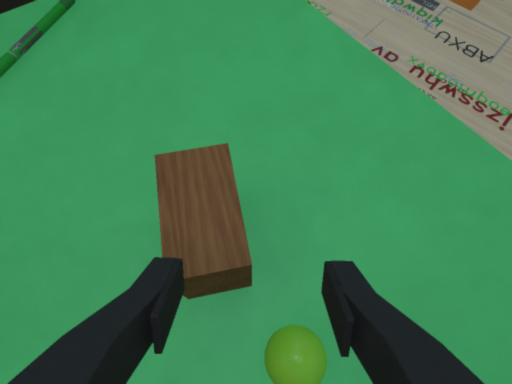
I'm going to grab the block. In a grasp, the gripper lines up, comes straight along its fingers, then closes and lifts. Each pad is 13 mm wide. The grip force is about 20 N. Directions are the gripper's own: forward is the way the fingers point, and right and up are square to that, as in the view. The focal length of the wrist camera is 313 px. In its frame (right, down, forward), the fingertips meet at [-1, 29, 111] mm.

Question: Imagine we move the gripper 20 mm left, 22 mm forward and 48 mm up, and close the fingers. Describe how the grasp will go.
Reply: The fingers miss it, and close on air.

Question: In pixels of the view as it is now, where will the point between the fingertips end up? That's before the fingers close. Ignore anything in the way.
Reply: [202, 127]

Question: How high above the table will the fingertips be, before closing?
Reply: 77 mm

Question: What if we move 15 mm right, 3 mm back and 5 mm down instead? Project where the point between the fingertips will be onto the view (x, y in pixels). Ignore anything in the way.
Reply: [295, 291]

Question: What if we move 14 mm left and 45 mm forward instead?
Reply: [225, 221]

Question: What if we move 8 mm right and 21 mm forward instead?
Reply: [272, 245]

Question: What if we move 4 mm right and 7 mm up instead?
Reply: [265, 257]

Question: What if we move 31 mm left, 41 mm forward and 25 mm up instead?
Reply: [186, 173]

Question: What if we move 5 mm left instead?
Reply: [237, 275]
